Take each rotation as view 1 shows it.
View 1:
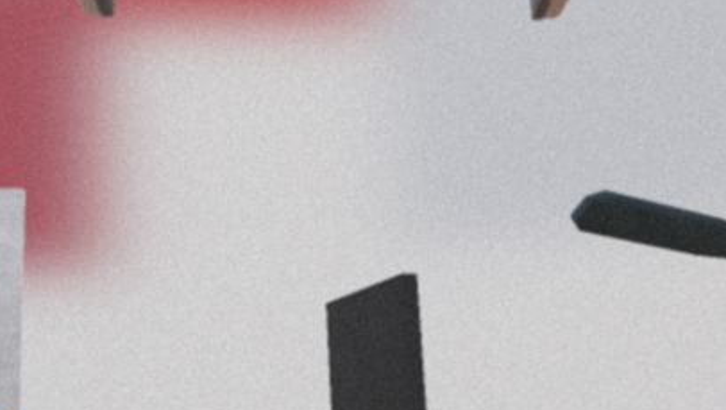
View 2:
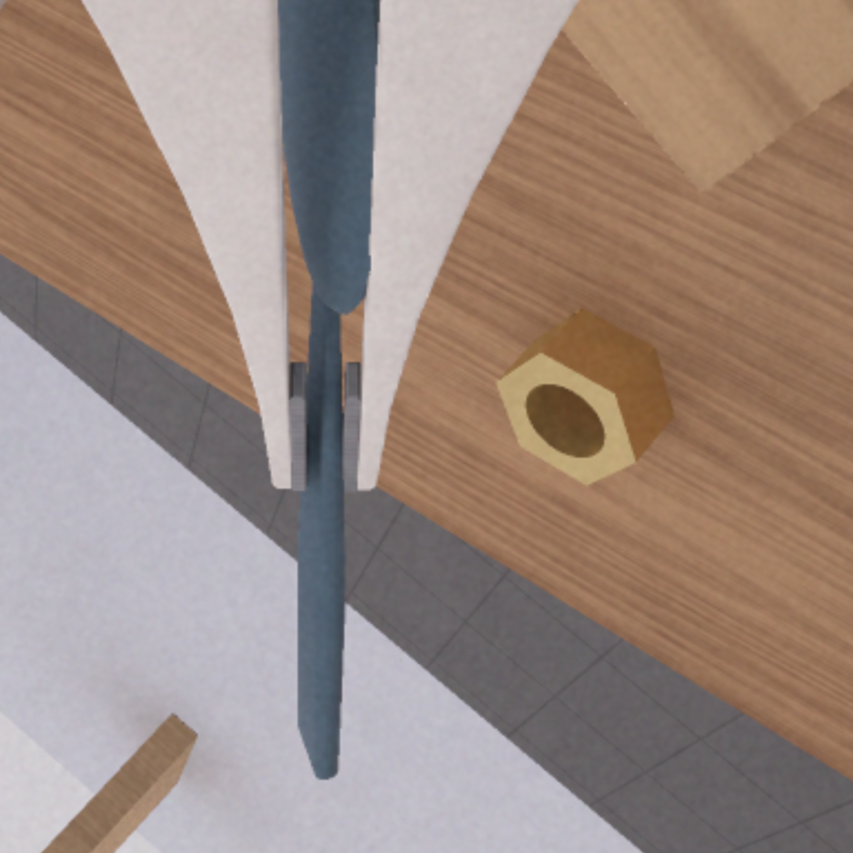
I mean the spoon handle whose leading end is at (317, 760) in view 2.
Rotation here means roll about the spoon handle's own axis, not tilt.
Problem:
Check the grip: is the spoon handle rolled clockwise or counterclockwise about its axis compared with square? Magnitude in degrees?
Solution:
Clockwise, 17°
